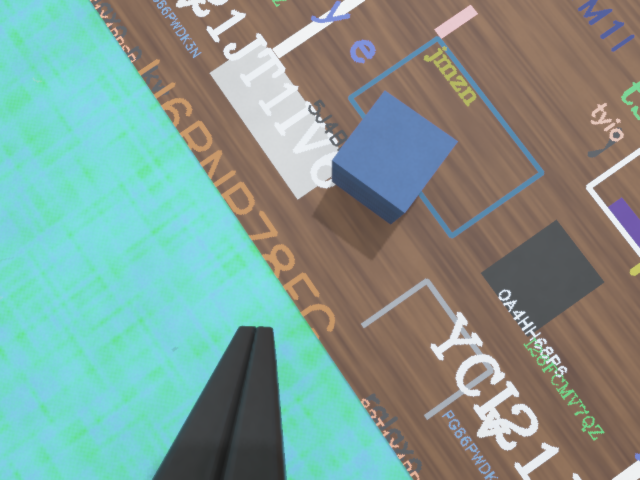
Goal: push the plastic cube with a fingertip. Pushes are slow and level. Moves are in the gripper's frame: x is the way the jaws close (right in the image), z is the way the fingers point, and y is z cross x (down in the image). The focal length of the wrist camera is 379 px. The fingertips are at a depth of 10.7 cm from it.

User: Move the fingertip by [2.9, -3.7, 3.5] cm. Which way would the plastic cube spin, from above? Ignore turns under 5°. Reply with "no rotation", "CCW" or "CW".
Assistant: CW

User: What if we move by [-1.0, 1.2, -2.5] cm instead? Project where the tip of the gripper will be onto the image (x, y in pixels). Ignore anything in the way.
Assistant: [206, 448]
